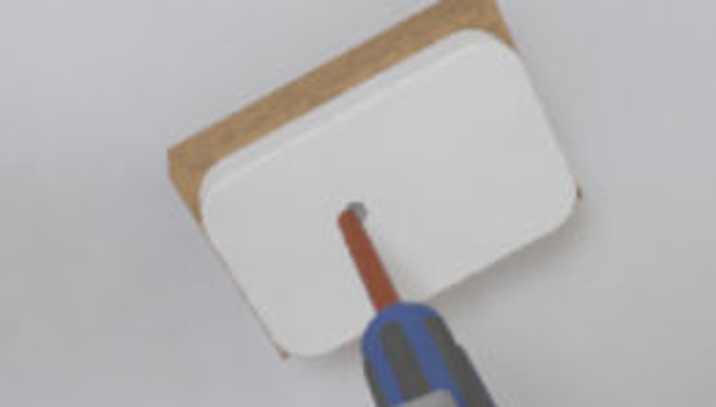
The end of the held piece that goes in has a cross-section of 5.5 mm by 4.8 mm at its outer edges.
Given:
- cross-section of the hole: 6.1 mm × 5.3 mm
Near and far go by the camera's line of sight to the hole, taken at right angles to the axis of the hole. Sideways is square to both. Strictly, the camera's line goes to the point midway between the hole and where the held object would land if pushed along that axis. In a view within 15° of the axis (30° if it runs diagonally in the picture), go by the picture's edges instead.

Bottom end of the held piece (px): [347, 220]
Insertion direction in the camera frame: [-0.22, -0.41, 0.89]
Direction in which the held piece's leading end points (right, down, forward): [-0.23, -0.43, 0.87]
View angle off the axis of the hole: 20 deg
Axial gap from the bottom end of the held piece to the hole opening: 0.0018 m
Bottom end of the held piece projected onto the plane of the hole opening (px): [346, 217]
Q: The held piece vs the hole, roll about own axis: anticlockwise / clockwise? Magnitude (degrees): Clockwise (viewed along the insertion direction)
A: Unclear from this view: probably between 7 deg clockwise and 21 deg anticlockwise. A closer look or another angle would help.
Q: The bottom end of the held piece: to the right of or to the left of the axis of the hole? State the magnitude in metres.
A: 0.0022 m left
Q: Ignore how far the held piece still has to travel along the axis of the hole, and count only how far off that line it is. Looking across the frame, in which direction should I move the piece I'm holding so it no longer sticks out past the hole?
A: To the right.
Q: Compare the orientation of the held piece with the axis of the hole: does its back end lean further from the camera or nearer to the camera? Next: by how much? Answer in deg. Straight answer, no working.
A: 2 deg further
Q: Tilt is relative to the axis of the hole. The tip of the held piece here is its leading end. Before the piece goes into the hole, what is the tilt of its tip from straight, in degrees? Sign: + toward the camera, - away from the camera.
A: +2°
